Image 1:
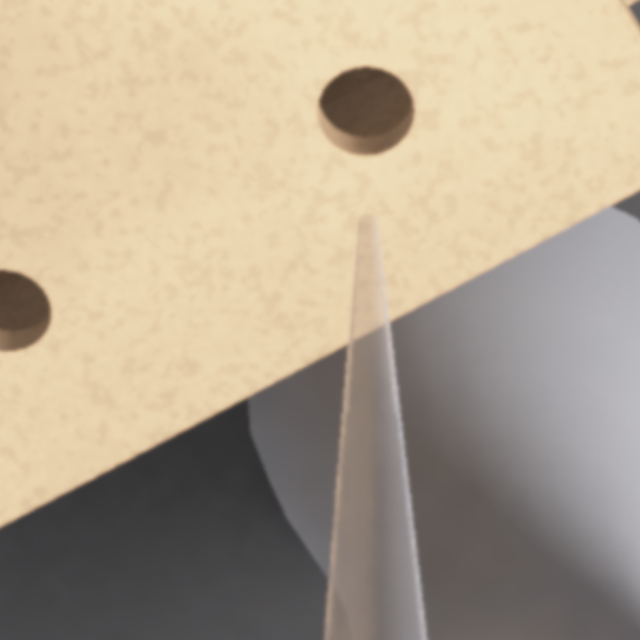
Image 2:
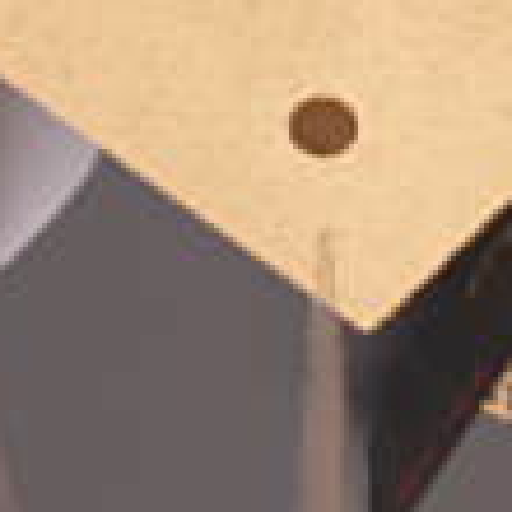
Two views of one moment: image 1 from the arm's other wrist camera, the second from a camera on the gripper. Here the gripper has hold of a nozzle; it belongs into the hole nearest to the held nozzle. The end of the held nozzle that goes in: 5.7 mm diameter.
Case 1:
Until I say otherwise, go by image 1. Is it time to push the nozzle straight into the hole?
Yes. It's lined up and straight, so push it straight in.
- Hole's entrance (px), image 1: (365, 111)
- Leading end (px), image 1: (368, 221)
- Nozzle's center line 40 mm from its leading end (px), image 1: (374, 601)
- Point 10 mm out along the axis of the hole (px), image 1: (366, 176)
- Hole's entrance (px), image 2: (322, 126)
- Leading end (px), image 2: (324, 231)
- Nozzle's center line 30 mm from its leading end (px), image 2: (325, 478)
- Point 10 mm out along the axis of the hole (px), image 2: (322, 187)
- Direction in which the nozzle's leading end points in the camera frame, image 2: [0.00, -0.46, 0.89]
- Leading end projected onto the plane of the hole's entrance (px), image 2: (324, 126)
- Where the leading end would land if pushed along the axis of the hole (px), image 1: (366, 109)
